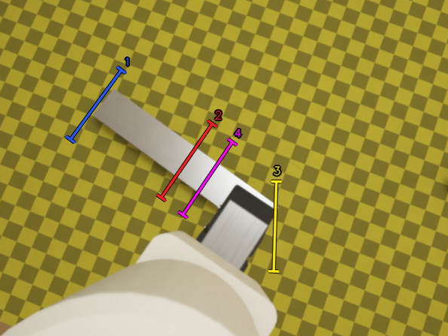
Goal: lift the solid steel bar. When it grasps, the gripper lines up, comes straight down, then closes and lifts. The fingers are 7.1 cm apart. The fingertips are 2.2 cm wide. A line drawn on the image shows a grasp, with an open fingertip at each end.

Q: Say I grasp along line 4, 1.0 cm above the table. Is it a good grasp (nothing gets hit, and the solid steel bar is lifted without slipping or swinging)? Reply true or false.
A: true
